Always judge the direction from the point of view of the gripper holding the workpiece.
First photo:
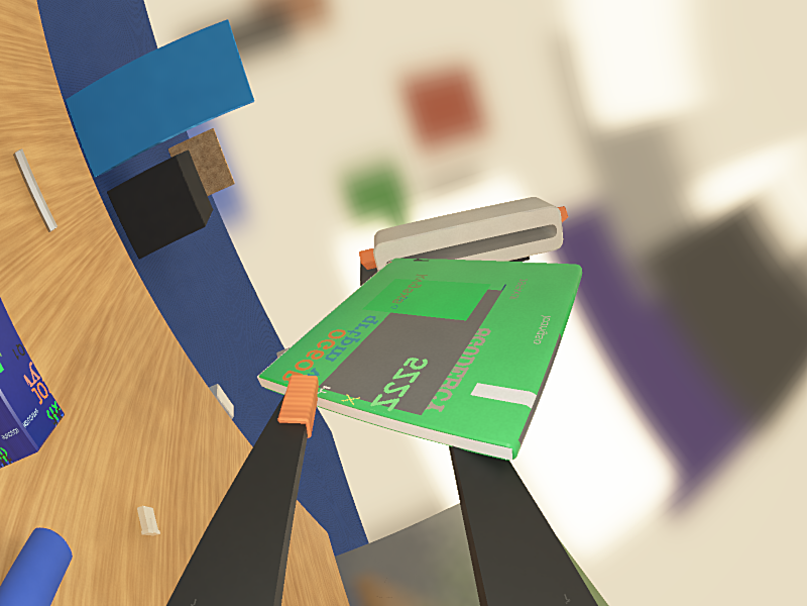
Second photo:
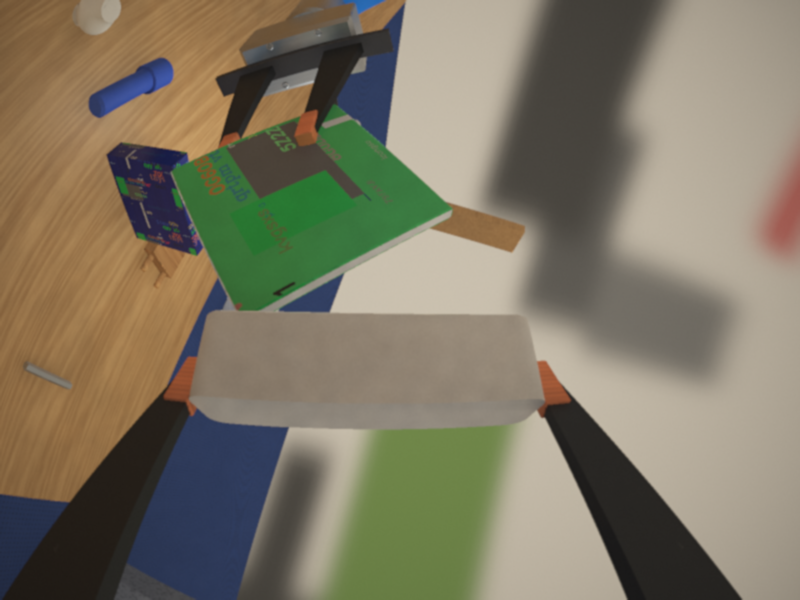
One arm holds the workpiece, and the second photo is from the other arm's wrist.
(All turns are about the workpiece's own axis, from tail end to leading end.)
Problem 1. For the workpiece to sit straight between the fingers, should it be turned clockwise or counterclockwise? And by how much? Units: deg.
clockwise, 17.8 degrees
